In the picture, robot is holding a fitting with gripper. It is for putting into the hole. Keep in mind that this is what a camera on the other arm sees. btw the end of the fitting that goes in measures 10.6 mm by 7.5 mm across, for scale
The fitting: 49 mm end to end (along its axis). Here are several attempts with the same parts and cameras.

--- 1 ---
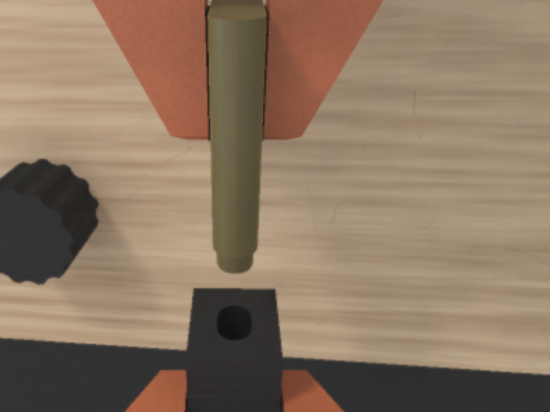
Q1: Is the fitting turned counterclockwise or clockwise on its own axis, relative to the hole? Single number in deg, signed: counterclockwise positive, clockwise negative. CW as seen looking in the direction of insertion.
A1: 0
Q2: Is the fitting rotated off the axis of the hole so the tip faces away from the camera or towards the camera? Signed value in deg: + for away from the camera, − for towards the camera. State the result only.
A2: 0

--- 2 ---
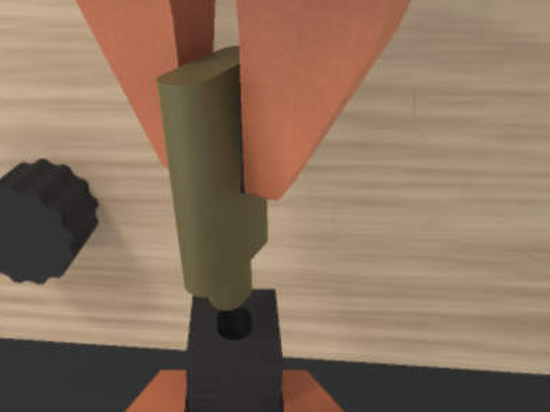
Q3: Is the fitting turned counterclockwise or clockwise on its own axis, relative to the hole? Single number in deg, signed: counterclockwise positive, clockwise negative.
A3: -31
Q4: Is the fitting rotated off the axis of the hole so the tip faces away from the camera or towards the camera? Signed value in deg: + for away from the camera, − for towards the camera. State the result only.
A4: 0

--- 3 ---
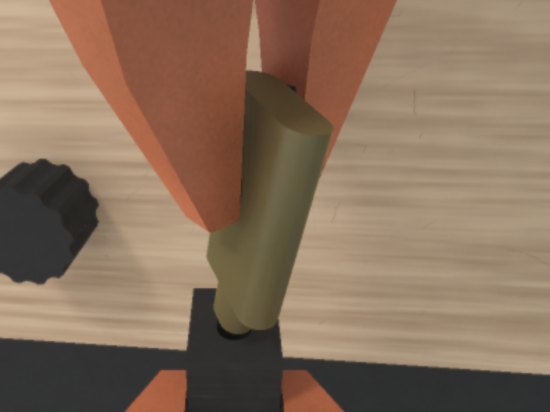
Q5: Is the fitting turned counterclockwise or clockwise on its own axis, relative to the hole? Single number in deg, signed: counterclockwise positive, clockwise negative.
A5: 22
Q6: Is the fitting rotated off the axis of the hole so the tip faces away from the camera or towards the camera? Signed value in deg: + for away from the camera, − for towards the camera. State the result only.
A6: 3

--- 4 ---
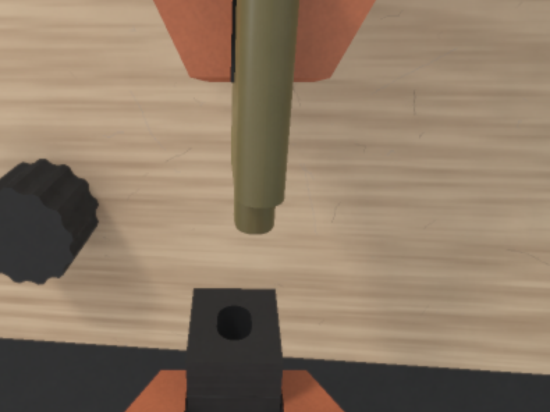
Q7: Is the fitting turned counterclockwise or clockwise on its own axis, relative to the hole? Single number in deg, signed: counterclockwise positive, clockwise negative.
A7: 3
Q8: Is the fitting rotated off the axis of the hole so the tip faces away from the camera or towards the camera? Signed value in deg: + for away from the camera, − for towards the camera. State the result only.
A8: -3

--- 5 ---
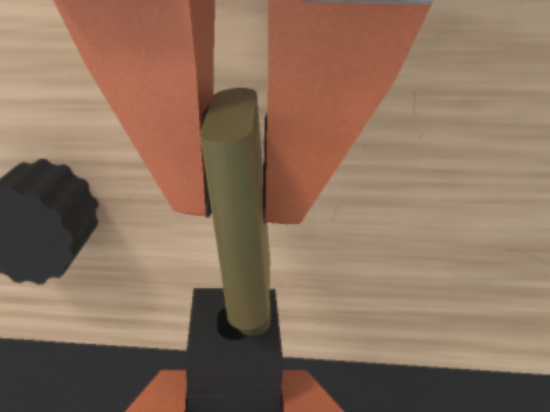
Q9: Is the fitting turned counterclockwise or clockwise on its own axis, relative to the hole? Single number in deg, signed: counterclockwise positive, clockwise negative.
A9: -5
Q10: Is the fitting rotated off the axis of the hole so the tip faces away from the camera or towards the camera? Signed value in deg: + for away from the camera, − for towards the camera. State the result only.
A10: 1

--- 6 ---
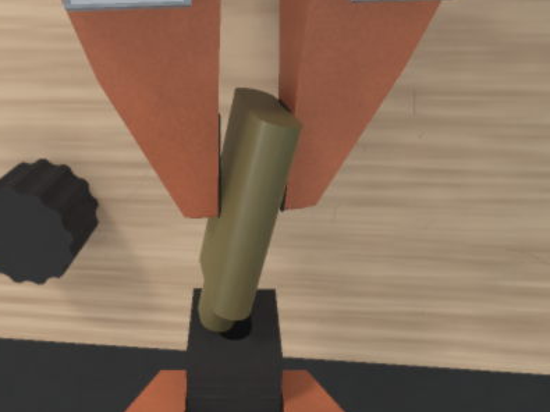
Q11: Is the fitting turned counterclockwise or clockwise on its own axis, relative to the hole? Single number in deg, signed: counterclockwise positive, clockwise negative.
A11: 11
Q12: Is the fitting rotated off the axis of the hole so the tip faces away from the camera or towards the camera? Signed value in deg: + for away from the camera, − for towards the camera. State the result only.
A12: -5

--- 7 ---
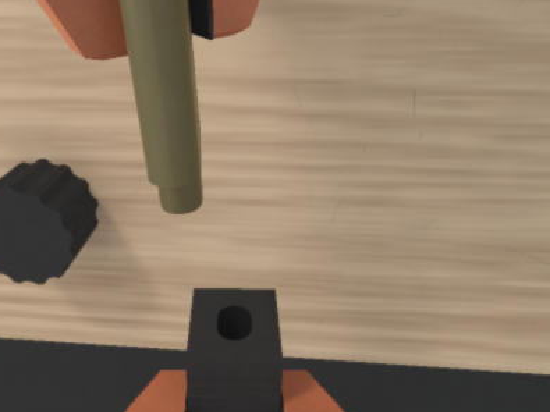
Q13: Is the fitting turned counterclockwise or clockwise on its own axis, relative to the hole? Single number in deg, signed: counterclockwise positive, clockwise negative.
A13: 4
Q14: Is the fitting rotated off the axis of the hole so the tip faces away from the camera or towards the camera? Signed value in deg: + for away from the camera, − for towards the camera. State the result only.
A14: 0

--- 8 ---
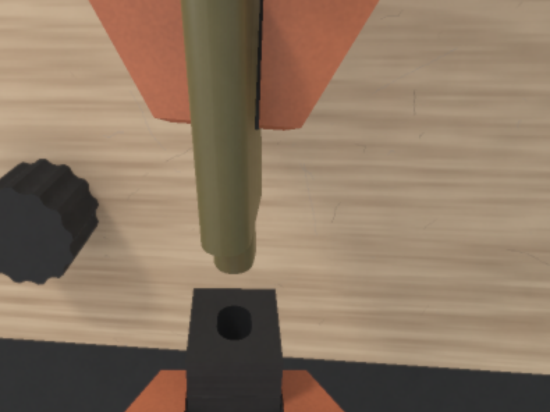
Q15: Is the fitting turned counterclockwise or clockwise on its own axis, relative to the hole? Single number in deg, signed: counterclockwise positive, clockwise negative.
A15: -9
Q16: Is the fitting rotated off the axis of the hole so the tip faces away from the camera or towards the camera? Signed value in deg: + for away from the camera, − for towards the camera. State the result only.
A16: 0
